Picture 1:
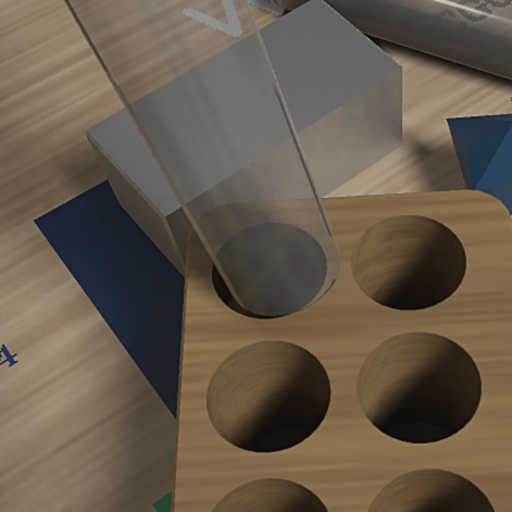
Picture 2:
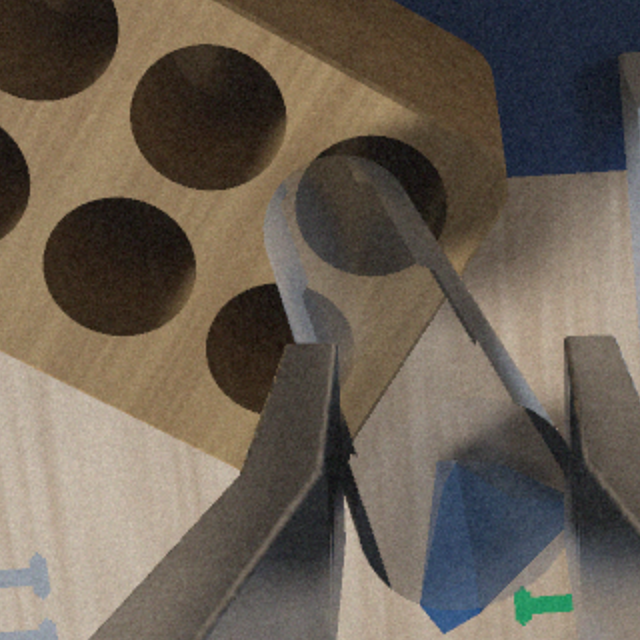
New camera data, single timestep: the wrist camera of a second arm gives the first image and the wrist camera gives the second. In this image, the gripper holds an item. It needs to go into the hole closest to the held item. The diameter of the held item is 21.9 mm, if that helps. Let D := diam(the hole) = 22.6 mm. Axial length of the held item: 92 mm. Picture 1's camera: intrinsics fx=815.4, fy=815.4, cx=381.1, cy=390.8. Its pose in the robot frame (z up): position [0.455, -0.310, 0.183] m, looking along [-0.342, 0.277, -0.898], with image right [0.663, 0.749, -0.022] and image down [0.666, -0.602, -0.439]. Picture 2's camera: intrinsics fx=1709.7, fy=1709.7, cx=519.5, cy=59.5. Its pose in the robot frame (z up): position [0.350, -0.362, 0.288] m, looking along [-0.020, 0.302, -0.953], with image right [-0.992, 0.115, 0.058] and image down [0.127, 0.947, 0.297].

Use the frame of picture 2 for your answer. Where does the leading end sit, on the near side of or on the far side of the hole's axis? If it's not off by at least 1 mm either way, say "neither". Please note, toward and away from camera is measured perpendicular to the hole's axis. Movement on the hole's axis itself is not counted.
Far side
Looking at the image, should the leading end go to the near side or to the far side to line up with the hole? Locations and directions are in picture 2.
Near side
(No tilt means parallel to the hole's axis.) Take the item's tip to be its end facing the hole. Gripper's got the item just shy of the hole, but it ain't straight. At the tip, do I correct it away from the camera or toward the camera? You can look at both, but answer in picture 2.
Toward
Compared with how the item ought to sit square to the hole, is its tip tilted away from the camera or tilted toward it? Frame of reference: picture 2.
Away from the camera
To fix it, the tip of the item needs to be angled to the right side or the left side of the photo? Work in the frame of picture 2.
It needs to be angled to the right side.
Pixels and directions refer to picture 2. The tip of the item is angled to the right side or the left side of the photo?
It is angled to the left side.
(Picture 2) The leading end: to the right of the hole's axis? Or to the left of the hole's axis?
Left
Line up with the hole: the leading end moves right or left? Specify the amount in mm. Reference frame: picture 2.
Right, 4.7 mm
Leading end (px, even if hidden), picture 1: (286, 272)
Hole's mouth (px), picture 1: (269, 269)
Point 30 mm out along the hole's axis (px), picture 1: (242, 163)
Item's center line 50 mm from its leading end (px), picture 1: (179, 43)
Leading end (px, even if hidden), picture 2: (337, 225)
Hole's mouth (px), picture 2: (371, 206)
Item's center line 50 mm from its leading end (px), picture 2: (395, 348)
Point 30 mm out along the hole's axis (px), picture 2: (365, 293)
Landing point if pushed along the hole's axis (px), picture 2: (338, 216)
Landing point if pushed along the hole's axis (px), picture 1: (288, 282)
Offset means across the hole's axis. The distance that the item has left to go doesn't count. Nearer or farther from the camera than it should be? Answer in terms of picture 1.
nearer
